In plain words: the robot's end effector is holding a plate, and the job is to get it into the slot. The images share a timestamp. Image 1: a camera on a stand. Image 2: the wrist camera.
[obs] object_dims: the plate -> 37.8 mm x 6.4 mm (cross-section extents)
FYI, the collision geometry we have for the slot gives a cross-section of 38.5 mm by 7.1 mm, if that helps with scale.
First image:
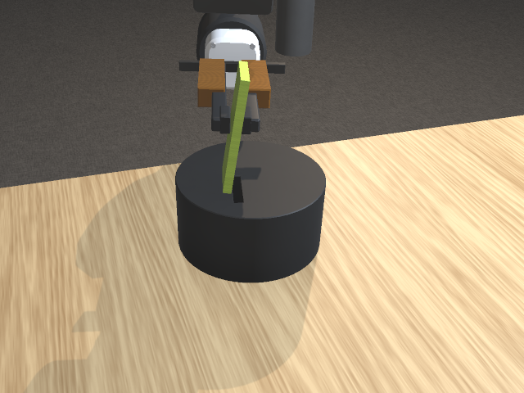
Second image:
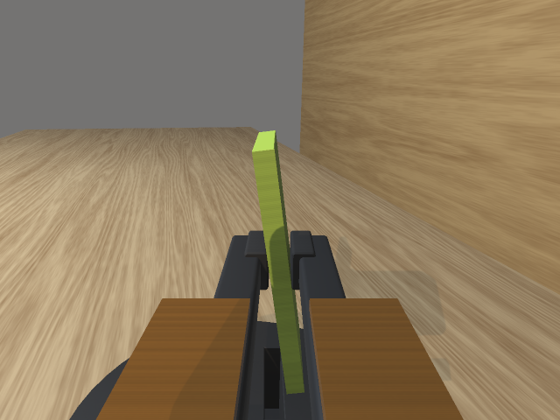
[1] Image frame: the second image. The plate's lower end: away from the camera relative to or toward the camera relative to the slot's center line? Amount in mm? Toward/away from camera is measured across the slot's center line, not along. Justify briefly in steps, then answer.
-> The second image: leading end at (293, 356), slot at (273, 378)
The first image: leading end at (226, 180), slot at (236, 188)
Let g be the gap along the axis, d the offset away from the second image's camera, and s the offset to the right in the second image
s ≈ 7.9 mm
In the second image it looks 8.2 mm out along the axis: 0.74 g + 0.67 d - 0.02 s = 8.2
In the first image it looks 6.2 mm out along the axis: 0.85 g - 0.53 d = 6.2
Solving: g = 8.9 mm, d = 2.6 mm
Final answer: away, 2.6 mm
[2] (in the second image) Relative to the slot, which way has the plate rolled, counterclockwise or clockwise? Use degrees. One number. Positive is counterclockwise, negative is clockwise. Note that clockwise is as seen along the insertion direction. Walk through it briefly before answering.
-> Across its leading end, its midline runs from (285, 357) to (301, 356)
Matched to the slot, that would run from (285, 357) to (301, 355)
So it's rolled about 2° clockwise
Final answer: -2
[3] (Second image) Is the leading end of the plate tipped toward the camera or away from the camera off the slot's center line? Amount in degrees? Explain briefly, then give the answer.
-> If it were straight, the plate would be seen about 51° from end-on
It's seen about 50° from end-on
Its upper end leans 51 - 50 = 1° toward the camera, so its leading end points away from the camera
Final answer: away, 1 deg
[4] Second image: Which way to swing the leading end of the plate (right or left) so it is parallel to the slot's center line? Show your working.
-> Leading end at (293, 356)
50 mm back along its center line: (279, 244)
If it were straight, that would be at (297, 242)
The difference has a component of 18.8 px left
At about 2.78 px/mm, that's 18.8 / 2.78 = 6.8 mm
Its upper end leans asin(6.8 / 50) = 8° that way, so its leading end points right
Final answer: left
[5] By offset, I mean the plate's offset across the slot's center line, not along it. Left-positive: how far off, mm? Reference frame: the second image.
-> -7.9 mm
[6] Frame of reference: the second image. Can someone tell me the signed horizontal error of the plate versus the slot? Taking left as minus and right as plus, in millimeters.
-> +7.9 mm
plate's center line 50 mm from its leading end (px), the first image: (236, 120)
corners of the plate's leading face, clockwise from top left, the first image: (222, 167), (230, 168), (231, 194), (222, 193)
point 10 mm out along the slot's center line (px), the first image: (237, 177)
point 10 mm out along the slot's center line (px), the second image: (273, 358)
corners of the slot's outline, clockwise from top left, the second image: (264, 347), (280, 347), (284, 418), (264, 418)
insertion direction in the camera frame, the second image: [-0.02, 0.95, 0.32]
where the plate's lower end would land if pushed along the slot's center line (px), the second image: (293, 374)
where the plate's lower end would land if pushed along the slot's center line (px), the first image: (226, 190)
